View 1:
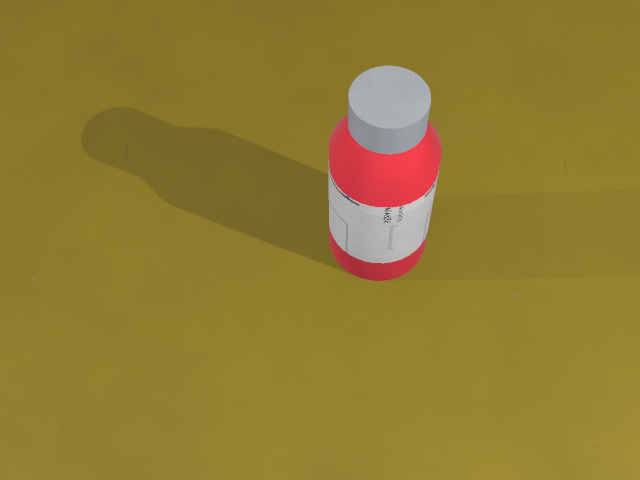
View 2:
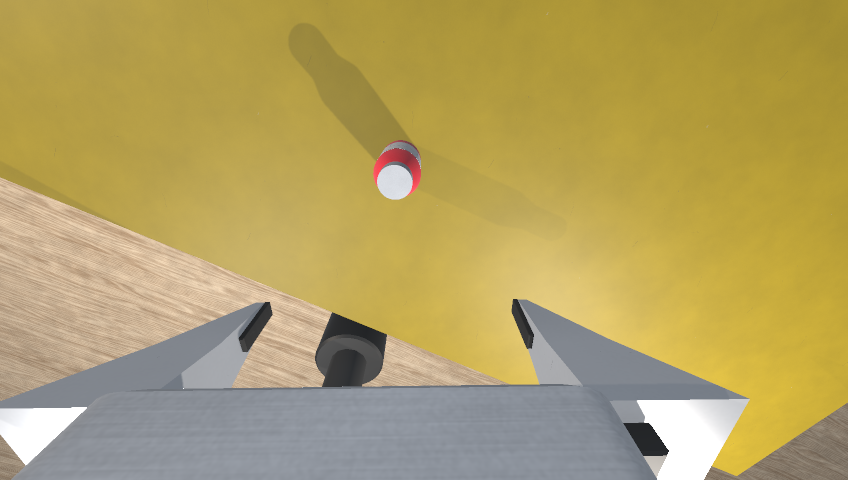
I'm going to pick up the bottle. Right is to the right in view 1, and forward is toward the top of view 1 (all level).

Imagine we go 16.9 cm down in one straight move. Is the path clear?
Yes.
